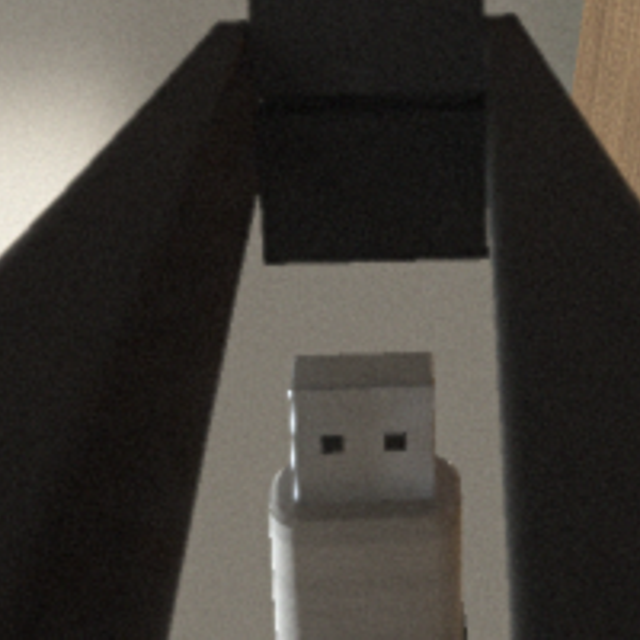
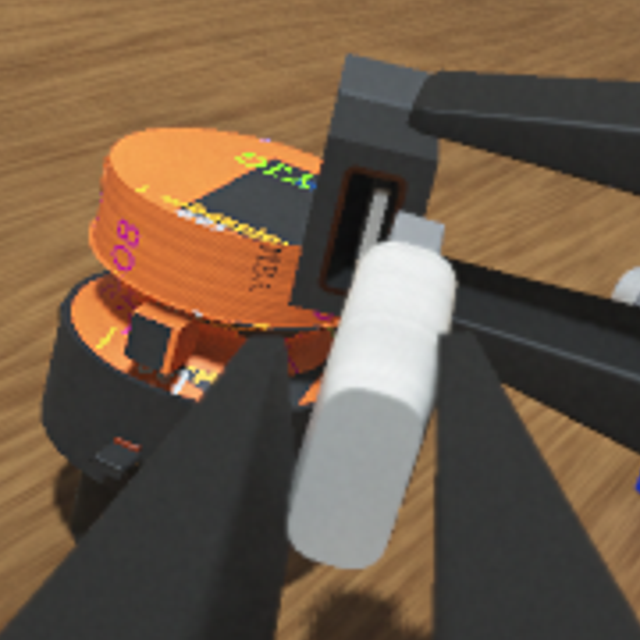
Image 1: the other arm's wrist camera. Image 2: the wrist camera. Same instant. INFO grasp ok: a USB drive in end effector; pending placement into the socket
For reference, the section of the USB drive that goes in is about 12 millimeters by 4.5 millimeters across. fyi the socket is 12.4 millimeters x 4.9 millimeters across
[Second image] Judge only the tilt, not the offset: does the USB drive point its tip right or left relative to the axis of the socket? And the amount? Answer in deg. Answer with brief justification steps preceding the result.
Tip at (403, 275)
30 mm back along its center line: (364, 438)
If it were straight, that would be at (390, 452)
The difference has a component of 27.9 px left
At about 13.87 px/mm, that's 27.9 / 13.87 = 2.0 mm
Its rear end leans asin(2.0 / 30) = 4° that way, so its tip points right
So: Right, 4 degrees
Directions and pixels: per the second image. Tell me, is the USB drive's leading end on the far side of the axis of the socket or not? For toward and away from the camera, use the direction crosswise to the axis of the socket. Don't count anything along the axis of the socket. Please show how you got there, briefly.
The second image: tip at (403, 275), socket at (362, 234)
The first image: tip at (362, 368), socket at (379, 230)
Let g be the gap along the axis, d the offset away from the second image's camera, and s the offset to the right in the second image
s ≈ 4.3 mm
In the second image it looks 3.2 mm out along the axis: 0.4 g + 0.91 d - 0.03 s = 3.2
In the first image it looks 11.2 mm out along the axis: 0.89 g + 0.09 d + 0.46 s = 11.2
Solving: g = 10.5 mm, d = -0.9 mm
So: No
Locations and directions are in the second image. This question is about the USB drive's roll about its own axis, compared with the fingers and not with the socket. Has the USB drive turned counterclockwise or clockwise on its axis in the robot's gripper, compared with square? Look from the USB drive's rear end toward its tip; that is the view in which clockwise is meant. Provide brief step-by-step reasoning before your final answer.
Across its tip, its midline runs from (379, 268) to (427, 282)
Square in the fingers, that would run from (379, 275) to (428, 275)
So it's rolled about 18° clockwise
So: Clockwise
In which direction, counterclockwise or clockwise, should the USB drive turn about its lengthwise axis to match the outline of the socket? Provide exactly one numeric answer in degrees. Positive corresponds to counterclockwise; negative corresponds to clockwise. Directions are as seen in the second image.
3
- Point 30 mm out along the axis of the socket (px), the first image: (391, 533)
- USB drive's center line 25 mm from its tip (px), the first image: (369, 604)
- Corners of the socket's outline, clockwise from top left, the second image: (351, 171), (401, 182), (372, 296), (323, 285)
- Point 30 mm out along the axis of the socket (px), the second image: (340, 386)
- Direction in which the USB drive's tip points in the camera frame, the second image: [0.07, -0.33, 0.94]
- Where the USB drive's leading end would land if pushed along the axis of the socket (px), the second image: (407, 229)
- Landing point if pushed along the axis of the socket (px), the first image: (357, 254)
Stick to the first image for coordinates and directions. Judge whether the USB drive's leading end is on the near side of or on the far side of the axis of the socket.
Near side
